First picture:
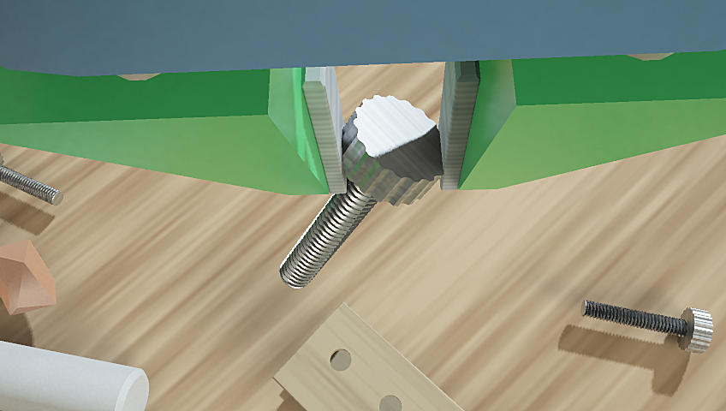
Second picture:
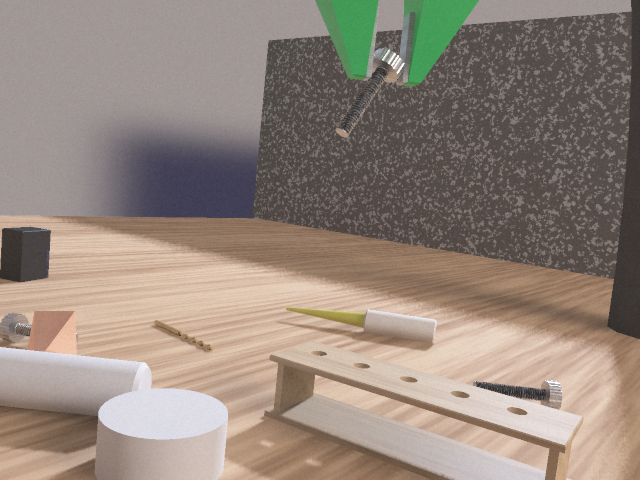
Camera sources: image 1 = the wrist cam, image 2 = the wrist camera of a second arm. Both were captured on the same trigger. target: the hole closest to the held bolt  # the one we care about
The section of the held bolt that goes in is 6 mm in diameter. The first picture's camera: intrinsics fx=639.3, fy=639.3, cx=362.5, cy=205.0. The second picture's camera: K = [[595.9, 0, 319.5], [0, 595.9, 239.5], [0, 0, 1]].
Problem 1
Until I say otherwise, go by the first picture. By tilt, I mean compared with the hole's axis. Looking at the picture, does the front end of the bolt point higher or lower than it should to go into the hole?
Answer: lower
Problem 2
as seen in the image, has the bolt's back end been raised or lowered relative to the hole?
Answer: it's been raised.
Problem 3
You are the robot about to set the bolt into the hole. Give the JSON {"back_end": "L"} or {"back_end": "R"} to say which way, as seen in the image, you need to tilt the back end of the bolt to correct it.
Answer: {"back_end": "L"}
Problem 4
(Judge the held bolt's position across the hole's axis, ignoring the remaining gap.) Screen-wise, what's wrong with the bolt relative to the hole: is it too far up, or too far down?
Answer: It's too far up on the screen.
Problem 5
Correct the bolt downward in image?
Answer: Yes
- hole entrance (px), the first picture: (340, 359)
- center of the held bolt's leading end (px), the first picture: (294, 274)
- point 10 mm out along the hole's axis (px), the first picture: (337, 354)
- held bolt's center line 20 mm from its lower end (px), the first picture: (342, 213)
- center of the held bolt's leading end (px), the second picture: (341, 133)
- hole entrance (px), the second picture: (319, 353)
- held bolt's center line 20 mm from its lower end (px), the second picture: (366, 95)
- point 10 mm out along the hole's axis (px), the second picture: (321, 329)
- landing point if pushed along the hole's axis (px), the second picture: (318, 352)
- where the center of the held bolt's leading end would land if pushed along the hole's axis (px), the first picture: (340, 355)
